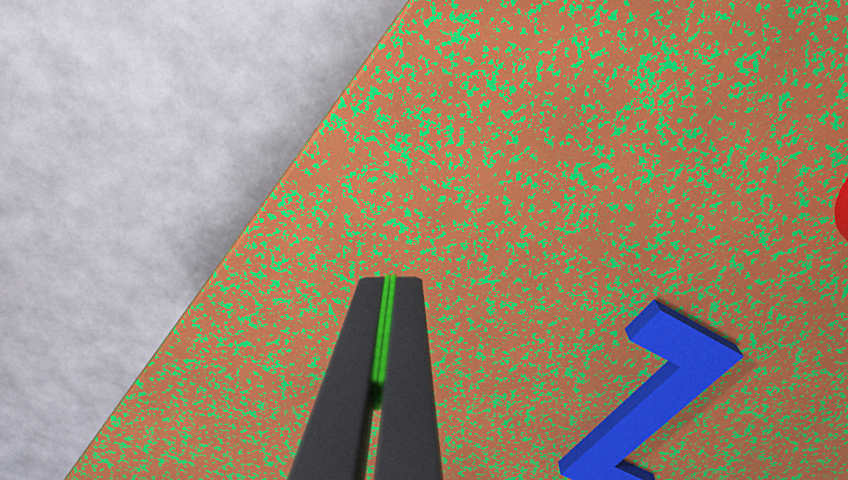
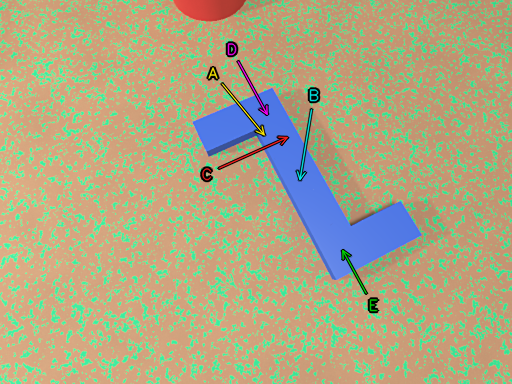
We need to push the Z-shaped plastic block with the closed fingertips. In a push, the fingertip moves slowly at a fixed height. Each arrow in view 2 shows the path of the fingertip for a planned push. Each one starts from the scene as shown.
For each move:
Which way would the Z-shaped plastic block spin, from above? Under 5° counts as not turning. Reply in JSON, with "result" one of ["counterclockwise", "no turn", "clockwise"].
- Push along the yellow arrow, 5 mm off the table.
{"result": "no turn"}
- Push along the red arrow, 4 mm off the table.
{"result": "clockwise"}
